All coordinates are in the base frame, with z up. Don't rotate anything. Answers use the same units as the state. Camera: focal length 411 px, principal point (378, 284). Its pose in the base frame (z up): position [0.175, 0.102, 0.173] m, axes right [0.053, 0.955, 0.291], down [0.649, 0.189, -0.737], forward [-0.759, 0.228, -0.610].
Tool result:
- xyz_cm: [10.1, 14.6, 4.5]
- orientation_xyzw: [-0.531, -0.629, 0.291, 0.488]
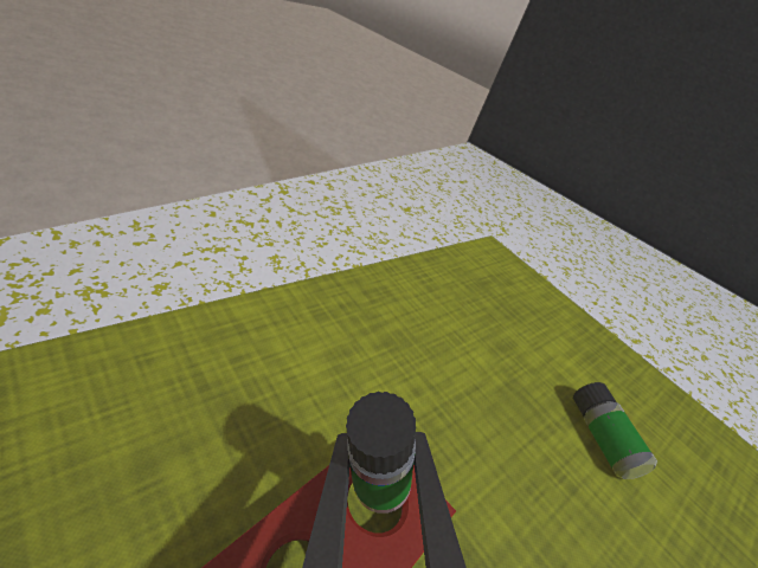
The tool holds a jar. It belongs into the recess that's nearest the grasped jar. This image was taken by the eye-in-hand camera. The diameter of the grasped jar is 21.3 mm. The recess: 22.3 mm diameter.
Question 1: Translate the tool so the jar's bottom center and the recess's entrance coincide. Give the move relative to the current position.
[0.1, 0.1, -1.1]
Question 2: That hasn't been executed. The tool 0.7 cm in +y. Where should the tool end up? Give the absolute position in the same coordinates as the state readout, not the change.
[10.1, 15.3, 4.5]
